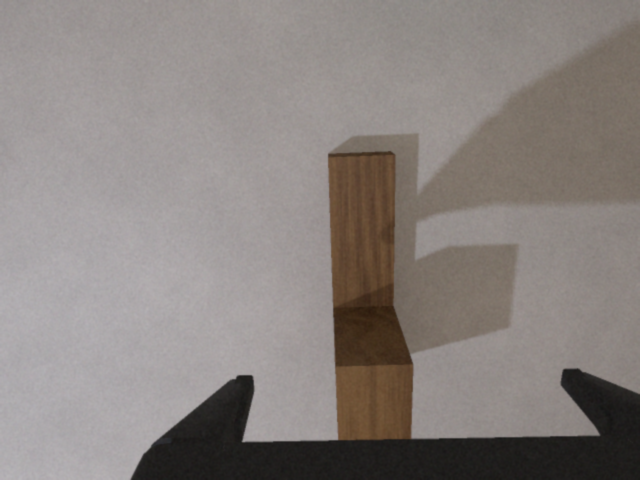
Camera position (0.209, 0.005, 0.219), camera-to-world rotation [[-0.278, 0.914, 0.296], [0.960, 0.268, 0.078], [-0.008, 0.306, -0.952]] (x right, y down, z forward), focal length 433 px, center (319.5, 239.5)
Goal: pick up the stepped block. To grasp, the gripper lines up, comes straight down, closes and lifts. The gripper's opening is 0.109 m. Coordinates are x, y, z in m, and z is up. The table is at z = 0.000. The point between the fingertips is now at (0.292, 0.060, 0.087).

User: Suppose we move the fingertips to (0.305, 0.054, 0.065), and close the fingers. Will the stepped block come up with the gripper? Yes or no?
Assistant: Yes

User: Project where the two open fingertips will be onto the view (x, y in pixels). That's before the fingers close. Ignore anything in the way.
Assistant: (242, 372) and (506, 367)

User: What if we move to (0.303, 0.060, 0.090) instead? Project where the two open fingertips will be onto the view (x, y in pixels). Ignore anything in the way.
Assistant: (245, 415) and (551, 409)

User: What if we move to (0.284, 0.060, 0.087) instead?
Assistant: (259, 365) and (570, 358)

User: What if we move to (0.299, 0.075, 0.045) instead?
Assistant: (296, 346) and (536, 341)

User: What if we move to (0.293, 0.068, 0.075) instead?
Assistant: (278, 371) and (562, 365)
